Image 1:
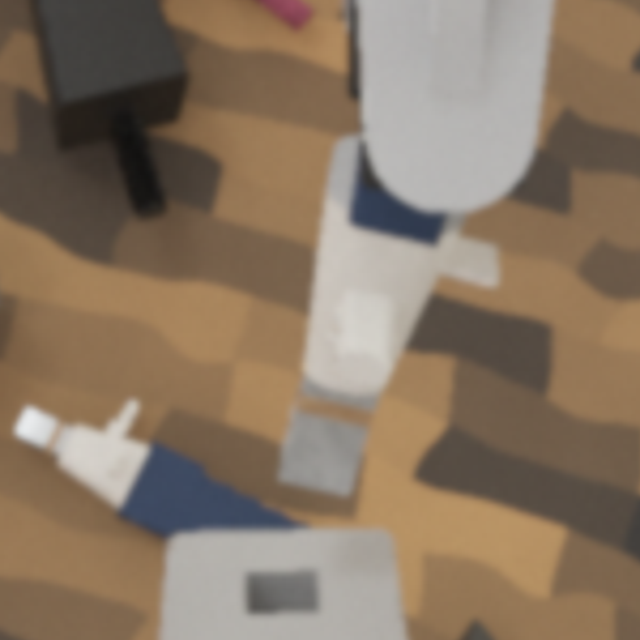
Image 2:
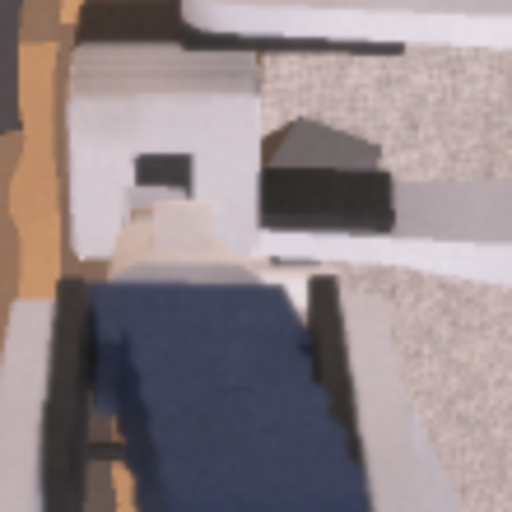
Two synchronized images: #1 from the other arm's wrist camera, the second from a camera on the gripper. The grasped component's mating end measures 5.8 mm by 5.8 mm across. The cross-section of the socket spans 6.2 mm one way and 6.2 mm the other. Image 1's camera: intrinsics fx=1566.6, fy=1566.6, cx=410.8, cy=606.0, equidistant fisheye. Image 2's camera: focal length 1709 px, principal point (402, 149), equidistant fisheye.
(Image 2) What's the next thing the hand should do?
Tilt the grasped component's tail end 7 deg left and 13 deg away from the camera, pivoting on its leading end. Turn it 6 deg counterclockwise, as seen from its tail end. Shift the grasped component 1 mm right and 3 mm away from the camera. Then guide it straight in.
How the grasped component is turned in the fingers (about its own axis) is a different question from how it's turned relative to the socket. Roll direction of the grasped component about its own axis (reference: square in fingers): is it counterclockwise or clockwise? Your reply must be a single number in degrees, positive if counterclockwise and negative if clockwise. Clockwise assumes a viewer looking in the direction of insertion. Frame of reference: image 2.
-5
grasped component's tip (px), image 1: (315, 468)
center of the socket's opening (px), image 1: (281, 591)
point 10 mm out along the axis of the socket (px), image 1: (279, 489)
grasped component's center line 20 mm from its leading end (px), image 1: (376, 256)
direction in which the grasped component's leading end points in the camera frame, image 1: [-0.26, 0.72, 0.64]
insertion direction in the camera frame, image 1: [-0.03, 0.82, 0.58]
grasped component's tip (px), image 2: (151, 214)
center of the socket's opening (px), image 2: (164, 180)
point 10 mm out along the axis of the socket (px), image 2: (163, 232)
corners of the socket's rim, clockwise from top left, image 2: (133, 154), (193, 154), (194, 205), (135, 206)
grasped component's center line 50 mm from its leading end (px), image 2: (228, 446)
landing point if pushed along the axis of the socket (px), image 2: (153, 156)
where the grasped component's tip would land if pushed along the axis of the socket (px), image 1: (316, 583)
